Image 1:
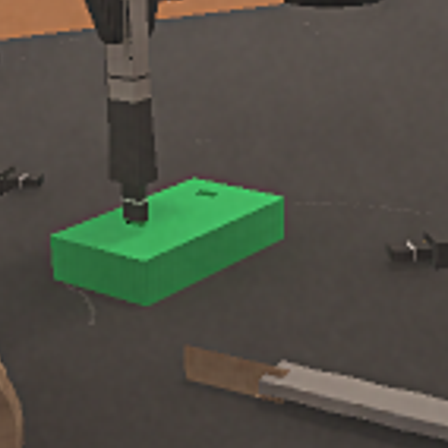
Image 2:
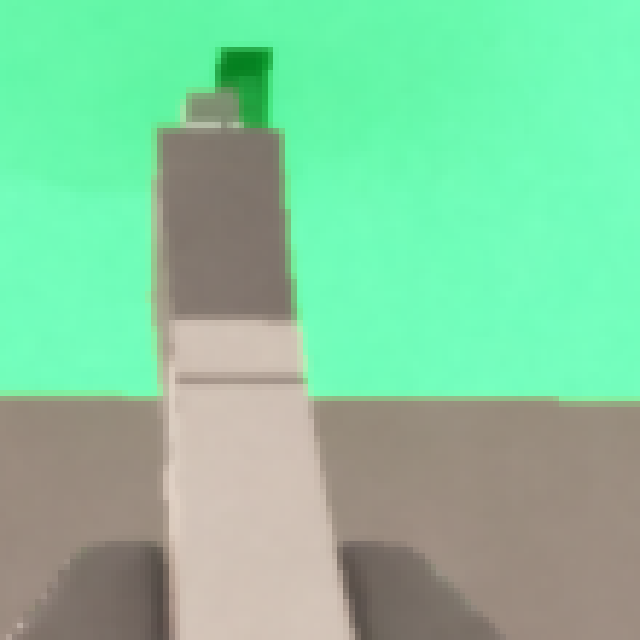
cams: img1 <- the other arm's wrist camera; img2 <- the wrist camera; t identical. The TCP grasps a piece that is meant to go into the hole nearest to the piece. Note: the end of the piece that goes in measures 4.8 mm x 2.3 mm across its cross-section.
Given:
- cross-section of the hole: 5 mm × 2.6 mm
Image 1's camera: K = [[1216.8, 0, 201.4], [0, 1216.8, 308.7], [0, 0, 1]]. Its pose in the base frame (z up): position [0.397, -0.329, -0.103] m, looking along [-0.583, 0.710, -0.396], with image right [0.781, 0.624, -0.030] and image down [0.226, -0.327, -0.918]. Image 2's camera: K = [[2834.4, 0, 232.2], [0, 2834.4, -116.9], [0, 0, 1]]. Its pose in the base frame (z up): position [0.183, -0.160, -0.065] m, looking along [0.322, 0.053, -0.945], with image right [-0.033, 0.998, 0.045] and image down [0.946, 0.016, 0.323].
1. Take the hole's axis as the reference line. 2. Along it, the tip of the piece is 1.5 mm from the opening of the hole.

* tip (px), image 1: (135, 219)
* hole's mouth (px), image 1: (136, 223)
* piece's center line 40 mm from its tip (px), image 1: (124, 22)
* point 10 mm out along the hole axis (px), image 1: (133, 176)
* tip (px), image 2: (208, 135)
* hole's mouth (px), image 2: (243, 95)
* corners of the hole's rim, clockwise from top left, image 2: (217, 45), (272, 46), (268, 145), (213, 144)
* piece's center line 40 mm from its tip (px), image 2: (252, 627)
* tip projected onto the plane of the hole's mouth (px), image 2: (207, 122)
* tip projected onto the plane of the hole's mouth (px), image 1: (136, 226)
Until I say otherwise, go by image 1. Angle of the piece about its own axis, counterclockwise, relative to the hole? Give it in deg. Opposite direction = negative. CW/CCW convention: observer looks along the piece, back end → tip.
0
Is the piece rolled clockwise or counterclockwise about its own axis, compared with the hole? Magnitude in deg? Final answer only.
0°
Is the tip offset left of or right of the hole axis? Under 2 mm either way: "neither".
neither
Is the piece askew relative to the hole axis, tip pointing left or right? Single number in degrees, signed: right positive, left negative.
0
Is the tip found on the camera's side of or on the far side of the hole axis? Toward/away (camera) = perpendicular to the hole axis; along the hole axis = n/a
camera's side
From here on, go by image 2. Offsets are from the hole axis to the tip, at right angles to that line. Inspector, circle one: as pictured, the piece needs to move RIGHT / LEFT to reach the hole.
Right
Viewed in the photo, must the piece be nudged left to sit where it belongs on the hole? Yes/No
No
